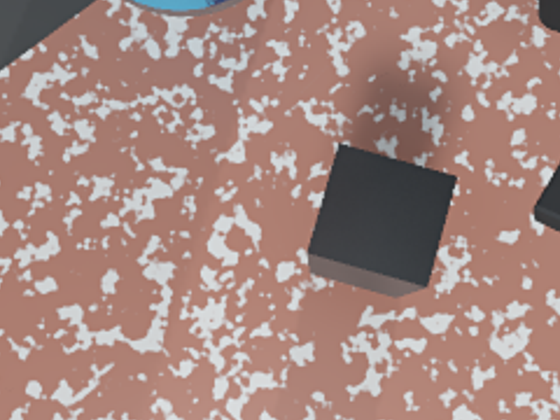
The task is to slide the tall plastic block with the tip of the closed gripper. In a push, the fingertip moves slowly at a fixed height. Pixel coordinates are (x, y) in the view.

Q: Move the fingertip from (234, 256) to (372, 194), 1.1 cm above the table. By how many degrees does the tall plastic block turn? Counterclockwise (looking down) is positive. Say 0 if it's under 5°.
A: -29

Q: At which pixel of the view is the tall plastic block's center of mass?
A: (371, 232)

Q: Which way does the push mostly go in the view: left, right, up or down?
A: right
